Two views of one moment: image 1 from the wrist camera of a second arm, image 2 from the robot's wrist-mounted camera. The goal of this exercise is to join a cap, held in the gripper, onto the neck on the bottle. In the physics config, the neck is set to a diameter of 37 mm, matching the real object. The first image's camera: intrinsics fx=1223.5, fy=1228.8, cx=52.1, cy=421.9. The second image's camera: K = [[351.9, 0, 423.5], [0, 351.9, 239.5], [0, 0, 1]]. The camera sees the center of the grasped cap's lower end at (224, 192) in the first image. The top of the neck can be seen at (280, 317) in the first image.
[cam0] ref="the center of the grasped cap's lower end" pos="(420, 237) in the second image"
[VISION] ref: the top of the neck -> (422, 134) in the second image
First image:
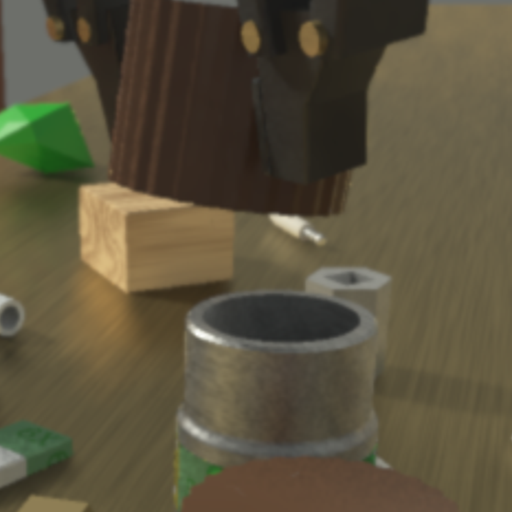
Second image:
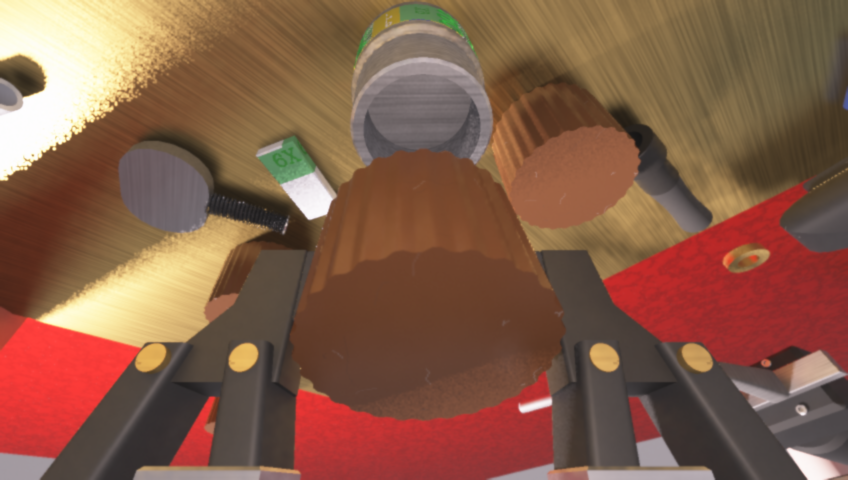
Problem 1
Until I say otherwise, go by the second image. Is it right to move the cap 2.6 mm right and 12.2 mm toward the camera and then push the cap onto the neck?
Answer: No. Tilt the cap's rear end 9.3 degrees away from the camera, pivoting on its leading end. Then make that move, and push it straight on.
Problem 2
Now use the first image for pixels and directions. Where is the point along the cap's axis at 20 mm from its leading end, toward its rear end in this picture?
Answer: (243, 80)
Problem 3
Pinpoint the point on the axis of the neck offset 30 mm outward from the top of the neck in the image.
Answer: (288, 161)
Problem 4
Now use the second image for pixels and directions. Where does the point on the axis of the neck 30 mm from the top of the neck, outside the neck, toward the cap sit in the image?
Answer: (430, 210)
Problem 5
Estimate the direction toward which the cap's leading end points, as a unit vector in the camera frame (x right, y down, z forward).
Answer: [-0.05, -0.60, 0.80]
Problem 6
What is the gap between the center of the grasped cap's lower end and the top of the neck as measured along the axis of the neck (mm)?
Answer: 25.3 mm
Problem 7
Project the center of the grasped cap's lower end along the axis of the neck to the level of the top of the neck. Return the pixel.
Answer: (416, 174)
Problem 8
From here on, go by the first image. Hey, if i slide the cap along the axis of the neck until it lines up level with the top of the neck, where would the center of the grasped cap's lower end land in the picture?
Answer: (221, 324)
